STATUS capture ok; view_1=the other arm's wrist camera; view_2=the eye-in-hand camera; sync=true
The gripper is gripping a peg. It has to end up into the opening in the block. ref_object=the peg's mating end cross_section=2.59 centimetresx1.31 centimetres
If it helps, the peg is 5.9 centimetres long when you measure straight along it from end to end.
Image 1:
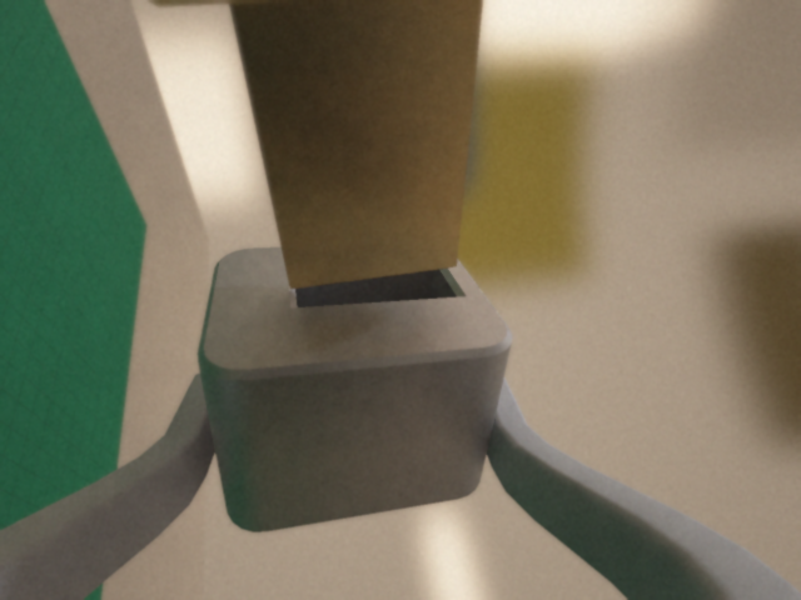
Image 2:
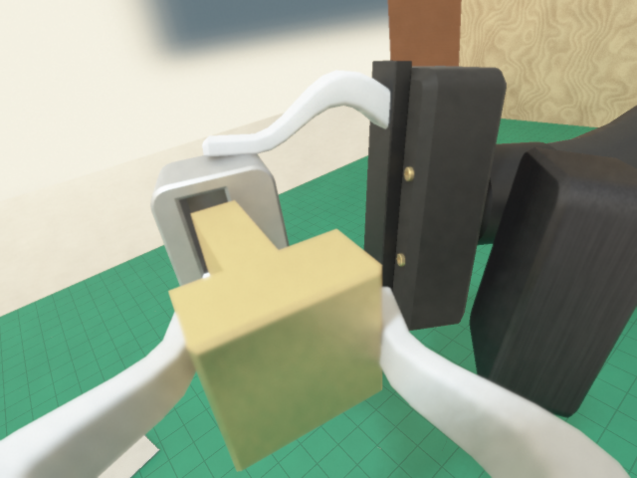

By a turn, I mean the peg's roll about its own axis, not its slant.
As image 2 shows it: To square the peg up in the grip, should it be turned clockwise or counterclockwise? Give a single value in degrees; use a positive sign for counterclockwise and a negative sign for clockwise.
-8
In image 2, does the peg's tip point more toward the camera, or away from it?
away
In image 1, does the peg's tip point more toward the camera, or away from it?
away
